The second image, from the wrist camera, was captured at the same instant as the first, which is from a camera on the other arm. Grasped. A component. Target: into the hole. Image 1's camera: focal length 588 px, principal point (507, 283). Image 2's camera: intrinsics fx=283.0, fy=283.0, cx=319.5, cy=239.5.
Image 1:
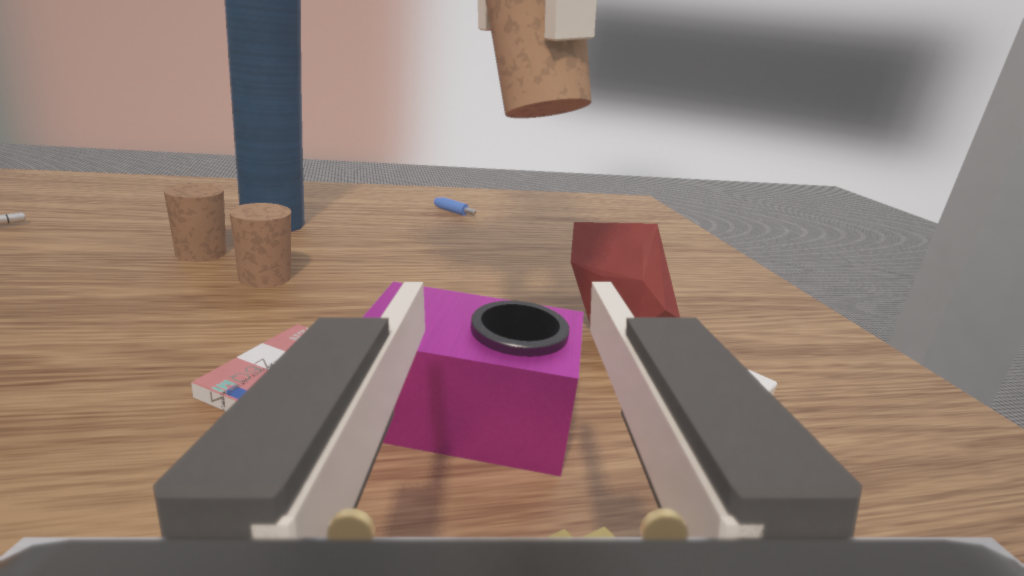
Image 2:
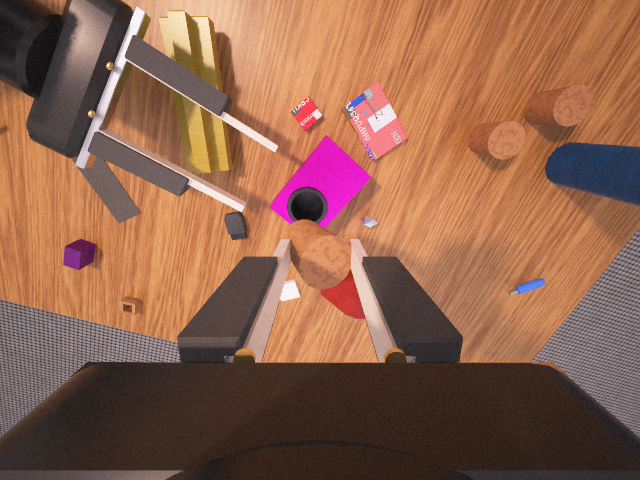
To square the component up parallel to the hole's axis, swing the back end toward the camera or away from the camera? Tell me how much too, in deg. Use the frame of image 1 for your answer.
Toward, 17°
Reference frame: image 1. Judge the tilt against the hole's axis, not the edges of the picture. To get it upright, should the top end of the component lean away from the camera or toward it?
toward
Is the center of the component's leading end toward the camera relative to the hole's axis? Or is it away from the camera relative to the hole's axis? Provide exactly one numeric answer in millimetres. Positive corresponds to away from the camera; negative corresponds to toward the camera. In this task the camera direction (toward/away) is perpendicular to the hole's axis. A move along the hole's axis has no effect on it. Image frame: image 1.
0.0
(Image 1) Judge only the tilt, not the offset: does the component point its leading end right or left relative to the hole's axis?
Right
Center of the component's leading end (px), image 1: (547, 109)
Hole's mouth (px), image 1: (520, 321)
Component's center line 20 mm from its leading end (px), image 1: (540, 50)
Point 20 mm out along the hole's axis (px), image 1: (526, 276)
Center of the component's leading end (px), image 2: (303, 239)
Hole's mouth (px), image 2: (307, 207)
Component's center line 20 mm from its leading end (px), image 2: (313, 249)
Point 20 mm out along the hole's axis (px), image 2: (306, 213)
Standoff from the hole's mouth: 84.0 mm
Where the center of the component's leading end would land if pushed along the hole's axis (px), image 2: (307, 207)
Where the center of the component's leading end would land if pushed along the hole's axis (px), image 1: (520, 321)
